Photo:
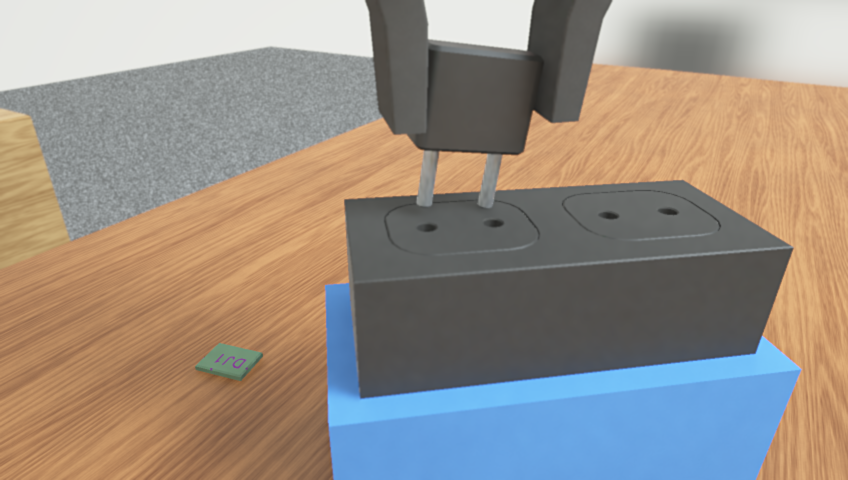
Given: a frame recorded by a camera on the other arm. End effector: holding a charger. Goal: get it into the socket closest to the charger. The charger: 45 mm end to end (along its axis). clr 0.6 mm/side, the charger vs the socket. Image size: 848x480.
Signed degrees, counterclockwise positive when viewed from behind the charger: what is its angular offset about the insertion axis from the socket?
+5.5
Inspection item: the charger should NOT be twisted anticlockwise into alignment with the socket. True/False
True
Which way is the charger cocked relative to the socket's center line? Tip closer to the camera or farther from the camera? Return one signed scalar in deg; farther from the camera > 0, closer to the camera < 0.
-1.5
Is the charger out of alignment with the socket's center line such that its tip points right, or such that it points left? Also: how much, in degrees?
7.1° left
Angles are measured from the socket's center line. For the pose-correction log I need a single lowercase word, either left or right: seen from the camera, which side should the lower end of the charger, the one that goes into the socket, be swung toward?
right
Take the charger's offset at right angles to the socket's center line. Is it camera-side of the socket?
No.
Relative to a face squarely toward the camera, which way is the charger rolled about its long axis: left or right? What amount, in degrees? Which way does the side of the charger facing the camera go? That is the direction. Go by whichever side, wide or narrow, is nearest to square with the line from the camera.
22.1° right
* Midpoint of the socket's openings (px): (460, 224)
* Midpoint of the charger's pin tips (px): (454, 205)
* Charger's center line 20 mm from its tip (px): (466, 139)
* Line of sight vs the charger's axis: 68.1°
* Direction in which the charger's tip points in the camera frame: [-0.14, 0.89, 0.44]
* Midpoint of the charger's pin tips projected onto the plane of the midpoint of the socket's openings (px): (454, 210)
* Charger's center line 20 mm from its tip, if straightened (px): (457, 139)
